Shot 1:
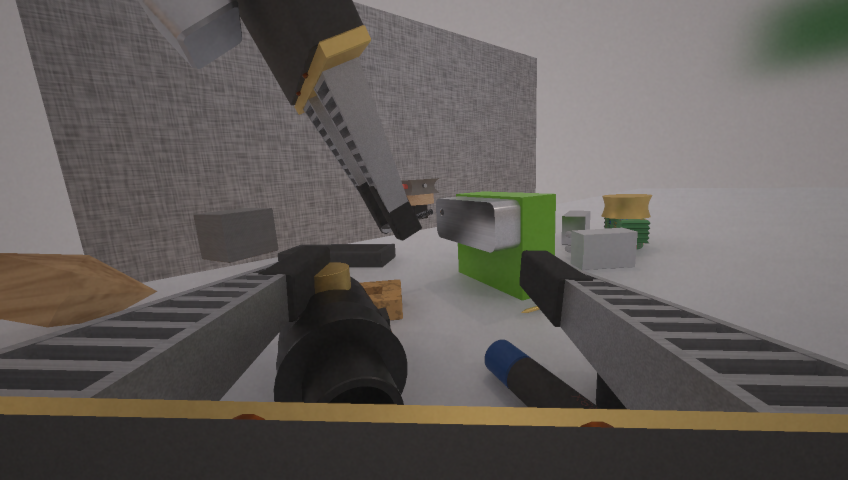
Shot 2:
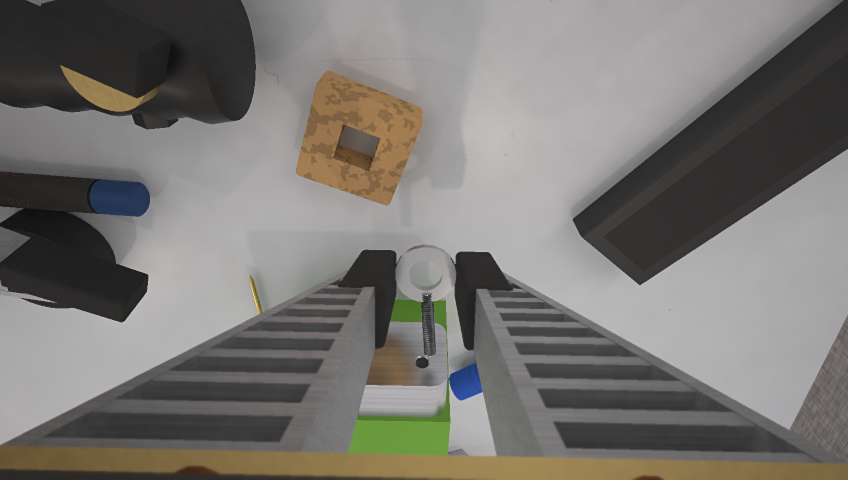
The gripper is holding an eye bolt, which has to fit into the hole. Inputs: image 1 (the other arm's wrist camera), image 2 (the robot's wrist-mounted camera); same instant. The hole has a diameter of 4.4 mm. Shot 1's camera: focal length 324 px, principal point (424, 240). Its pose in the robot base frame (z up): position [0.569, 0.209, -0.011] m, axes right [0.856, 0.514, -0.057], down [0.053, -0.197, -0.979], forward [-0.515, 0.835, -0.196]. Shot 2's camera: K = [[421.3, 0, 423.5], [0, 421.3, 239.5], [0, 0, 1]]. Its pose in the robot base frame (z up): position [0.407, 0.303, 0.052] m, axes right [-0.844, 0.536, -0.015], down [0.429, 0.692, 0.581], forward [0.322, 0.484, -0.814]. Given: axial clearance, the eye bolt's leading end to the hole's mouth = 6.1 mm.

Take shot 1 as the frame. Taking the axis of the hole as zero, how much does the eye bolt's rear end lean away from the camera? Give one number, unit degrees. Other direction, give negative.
-2
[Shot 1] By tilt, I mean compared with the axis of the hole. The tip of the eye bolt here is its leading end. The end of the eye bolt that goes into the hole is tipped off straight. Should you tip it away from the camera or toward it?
toward
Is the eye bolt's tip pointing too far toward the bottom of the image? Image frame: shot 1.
No
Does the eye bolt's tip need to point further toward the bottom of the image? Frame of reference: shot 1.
Yes
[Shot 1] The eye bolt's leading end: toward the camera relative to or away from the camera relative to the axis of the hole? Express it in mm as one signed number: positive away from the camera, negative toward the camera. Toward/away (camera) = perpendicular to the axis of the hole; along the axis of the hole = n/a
2
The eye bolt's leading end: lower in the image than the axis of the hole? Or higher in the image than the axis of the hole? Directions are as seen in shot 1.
higher
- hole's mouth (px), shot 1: (442, 212)
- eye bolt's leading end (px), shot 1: (431, 211)
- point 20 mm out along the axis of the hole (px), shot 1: (414, 215)
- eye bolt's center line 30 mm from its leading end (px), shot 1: (392, 227)
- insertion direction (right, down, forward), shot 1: [0.90, -0.14, 0.42]
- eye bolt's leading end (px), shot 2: (430, 352)
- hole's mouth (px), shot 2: (422, 362)
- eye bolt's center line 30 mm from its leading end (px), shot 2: (425, 266)
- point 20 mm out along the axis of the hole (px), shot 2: (422, 318)
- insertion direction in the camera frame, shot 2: [-0.01, 0.81, 0.58]
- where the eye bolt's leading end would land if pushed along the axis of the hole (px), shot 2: (429, 365)
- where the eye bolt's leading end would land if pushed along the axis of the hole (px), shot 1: (440, 210)
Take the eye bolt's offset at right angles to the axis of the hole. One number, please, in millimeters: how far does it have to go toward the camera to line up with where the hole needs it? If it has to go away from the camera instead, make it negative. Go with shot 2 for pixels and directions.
-1 mm
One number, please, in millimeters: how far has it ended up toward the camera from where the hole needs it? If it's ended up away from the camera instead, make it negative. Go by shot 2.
+1 mm
